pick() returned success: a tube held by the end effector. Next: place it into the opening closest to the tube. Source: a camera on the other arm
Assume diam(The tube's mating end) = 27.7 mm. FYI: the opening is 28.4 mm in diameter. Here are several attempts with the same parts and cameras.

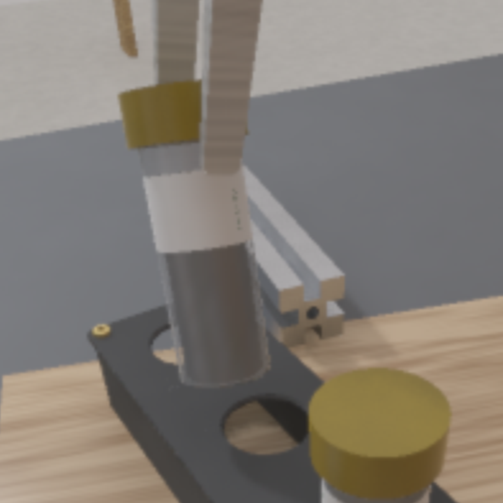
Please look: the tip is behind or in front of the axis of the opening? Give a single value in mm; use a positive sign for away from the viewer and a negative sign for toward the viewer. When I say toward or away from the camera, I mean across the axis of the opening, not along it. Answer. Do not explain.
+1.4

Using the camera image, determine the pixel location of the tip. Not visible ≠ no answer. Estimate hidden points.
(226, 376)

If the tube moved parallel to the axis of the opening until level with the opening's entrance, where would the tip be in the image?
(231, 423)

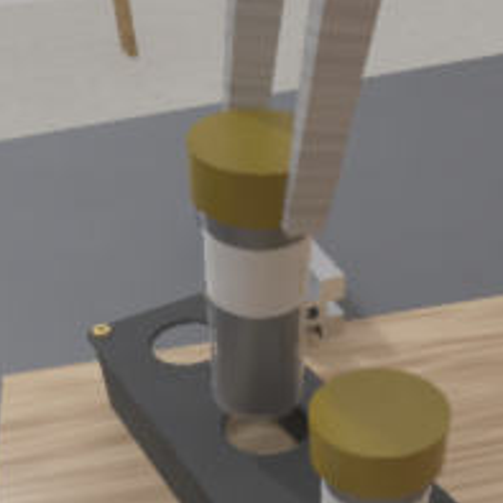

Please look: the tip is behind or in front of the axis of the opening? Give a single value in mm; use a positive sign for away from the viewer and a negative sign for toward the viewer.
-1.0

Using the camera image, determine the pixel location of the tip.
(257, 392)

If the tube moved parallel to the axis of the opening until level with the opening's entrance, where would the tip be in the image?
(260, 425)

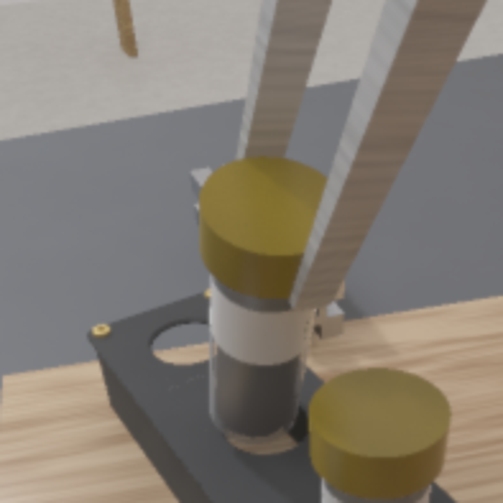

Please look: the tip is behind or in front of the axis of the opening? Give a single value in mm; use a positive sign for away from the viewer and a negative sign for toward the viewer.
-1.5

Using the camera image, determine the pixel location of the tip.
(253, 409)

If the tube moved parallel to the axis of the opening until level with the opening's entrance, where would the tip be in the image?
(254, 426)

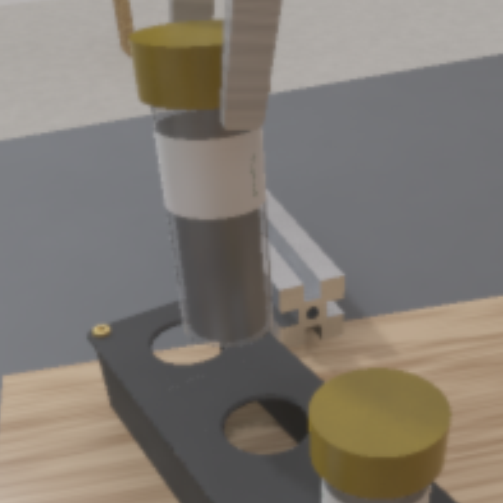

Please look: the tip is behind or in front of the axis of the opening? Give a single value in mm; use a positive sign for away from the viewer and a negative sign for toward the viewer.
+12.2

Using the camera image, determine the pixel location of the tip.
(229, 326)

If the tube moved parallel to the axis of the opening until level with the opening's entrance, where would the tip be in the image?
(237, 401)

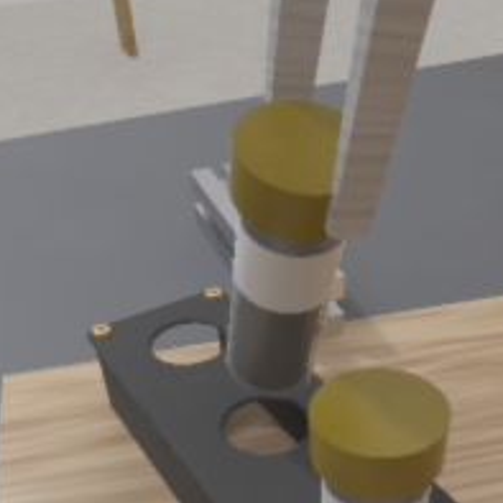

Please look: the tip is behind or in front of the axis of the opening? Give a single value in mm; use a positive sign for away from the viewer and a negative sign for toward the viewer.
+8.6

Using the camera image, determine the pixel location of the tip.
(269, 364)

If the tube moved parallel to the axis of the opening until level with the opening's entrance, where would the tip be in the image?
(272, 405)

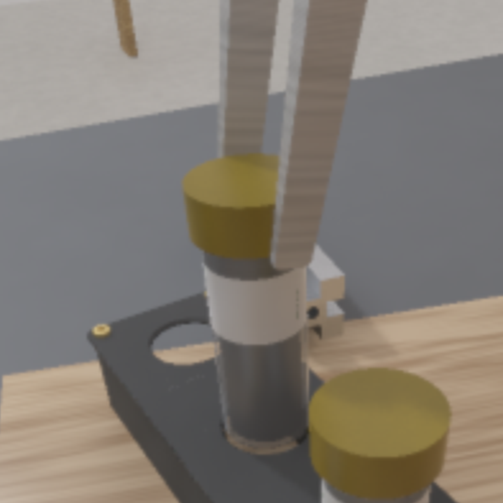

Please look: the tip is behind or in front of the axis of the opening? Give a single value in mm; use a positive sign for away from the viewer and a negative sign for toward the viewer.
0.0

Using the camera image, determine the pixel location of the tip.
(267, 422)

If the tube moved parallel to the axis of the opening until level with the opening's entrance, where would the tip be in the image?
(267, 422)
